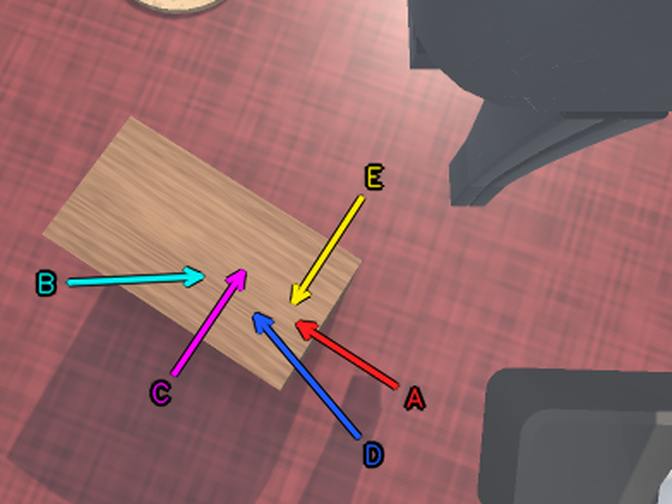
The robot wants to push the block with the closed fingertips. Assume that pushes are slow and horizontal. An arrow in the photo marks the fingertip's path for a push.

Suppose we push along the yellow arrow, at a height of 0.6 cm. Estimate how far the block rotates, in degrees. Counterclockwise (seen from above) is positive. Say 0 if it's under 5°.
-29
